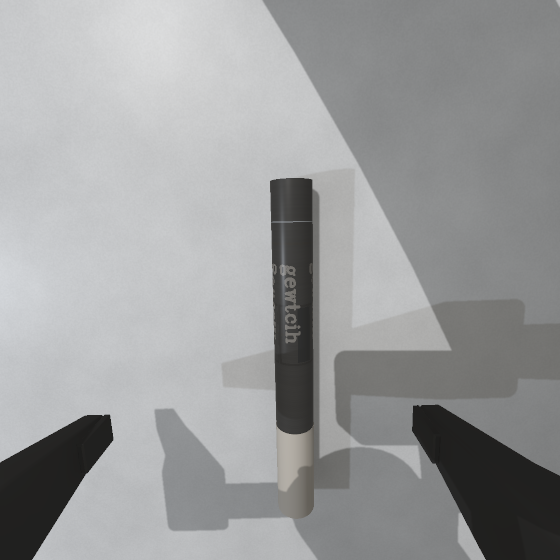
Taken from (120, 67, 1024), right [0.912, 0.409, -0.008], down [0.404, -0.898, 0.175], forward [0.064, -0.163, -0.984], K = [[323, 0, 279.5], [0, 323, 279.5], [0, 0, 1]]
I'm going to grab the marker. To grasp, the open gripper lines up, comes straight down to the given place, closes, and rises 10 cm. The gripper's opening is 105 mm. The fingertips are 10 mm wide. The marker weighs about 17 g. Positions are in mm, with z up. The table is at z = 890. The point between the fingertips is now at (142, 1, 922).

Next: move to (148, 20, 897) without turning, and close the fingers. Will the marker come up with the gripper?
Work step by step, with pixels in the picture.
Open fingertips: (172, 358) and (423, 350)
Their height above the table: 7 mm
Way in: clear.
The fingers overlap it by 9 mm from their tips.
Width at the pads: 15 mm
Once gripped, the pads press on it head-on.
Weight: about 17 g
Center of mass: (293, 357), 1 mm horizontally from the middle of where it's gripped
The pads can hold that.
Answer: Yes.
